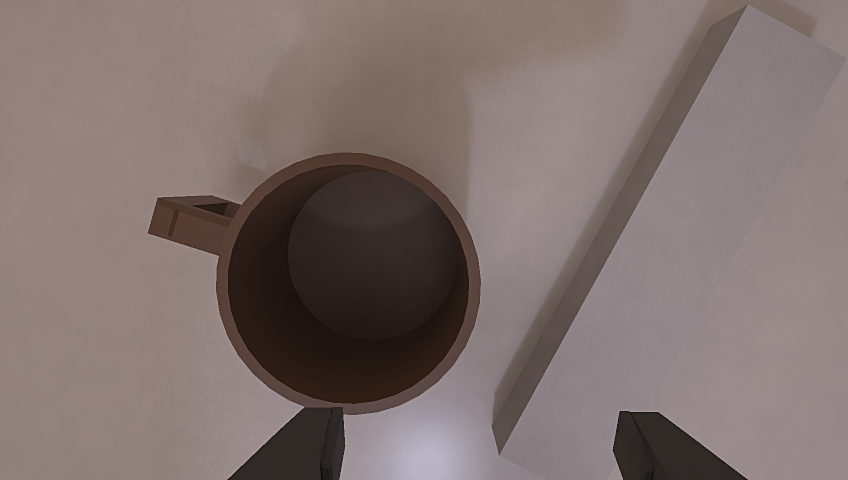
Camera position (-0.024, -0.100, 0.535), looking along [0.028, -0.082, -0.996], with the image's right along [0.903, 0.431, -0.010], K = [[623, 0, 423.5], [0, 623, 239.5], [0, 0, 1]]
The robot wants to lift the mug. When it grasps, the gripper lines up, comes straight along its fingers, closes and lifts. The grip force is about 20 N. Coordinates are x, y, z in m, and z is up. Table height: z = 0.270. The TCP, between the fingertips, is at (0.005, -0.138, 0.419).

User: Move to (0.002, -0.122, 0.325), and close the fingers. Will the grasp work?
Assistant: Yes

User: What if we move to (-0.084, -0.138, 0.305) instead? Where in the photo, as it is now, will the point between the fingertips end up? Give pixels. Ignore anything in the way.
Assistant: (238, 207)

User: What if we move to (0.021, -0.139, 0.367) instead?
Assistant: (514, 384)

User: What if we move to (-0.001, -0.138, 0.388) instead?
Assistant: (448, 369)

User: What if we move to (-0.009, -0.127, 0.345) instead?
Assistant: (434, 286)

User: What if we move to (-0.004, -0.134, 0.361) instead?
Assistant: (440, 322)
